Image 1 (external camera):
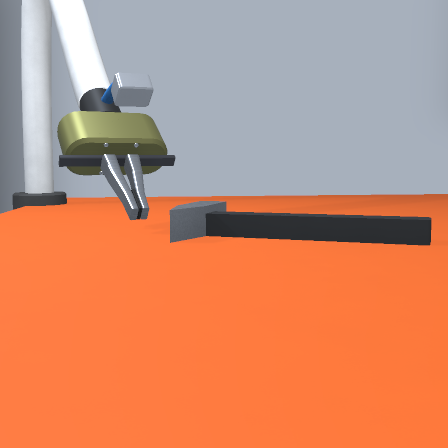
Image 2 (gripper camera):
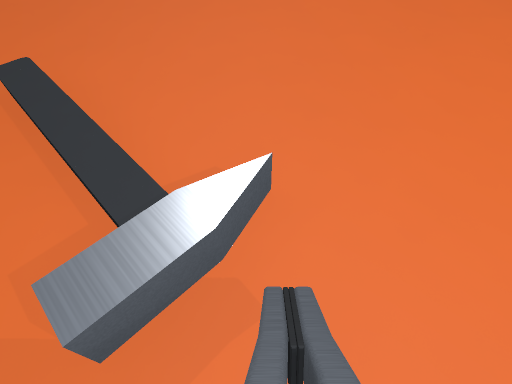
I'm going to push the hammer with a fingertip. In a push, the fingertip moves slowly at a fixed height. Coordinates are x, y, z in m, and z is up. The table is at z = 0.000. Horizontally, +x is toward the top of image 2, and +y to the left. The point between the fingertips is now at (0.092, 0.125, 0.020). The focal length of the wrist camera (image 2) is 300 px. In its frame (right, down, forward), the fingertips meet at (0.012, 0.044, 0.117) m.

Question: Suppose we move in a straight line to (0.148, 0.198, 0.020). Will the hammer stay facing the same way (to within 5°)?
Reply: No

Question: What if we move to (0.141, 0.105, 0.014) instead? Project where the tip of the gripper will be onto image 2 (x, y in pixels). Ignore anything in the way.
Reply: (320, 212)

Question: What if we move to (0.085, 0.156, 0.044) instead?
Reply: (196, 304)
